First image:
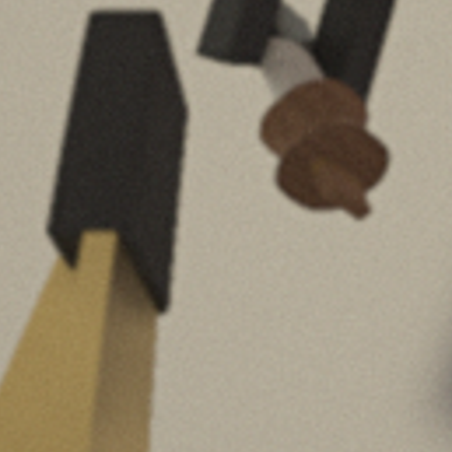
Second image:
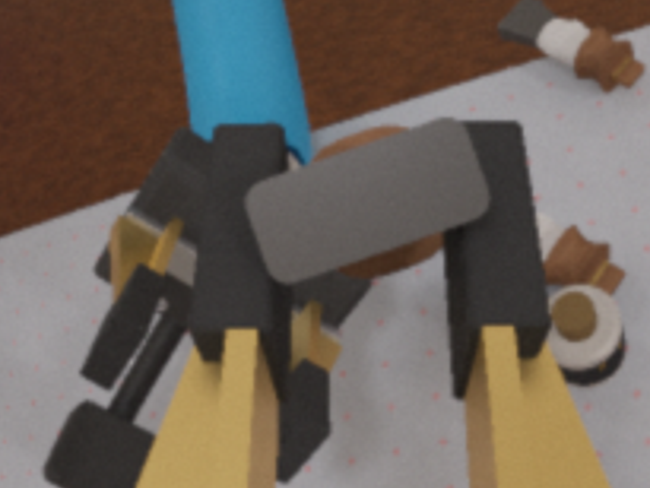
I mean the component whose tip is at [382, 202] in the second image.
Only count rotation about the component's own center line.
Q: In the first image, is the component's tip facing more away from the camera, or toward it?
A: Toward

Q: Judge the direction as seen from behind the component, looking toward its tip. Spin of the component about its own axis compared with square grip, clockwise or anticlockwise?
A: Anticlockwise

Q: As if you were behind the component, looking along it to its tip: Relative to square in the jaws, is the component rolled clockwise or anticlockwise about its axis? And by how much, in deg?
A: 19° anticlockwise

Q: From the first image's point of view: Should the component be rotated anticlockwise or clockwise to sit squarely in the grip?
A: Anticlockwise

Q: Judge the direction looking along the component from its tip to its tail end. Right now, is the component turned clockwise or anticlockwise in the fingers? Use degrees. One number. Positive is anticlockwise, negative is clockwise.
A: -19
